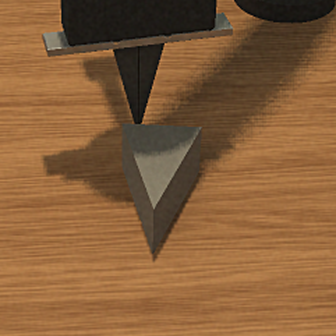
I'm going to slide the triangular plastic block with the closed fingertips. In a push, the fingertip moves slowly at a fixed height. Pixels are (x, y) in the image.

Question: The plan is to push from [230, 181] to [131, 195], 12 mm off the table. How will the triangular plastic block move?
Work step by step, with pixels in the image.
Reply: In the image, it goes mostly left.
The center of mass is at [158, 173]. Projected to the push's height, it's at [158, 181].
The push's line passes below the center of mass.
Pushing left, below the center of mass, turns it clockwise.
Answer: It slides, and turns clockwise by about 40° (seen from above).
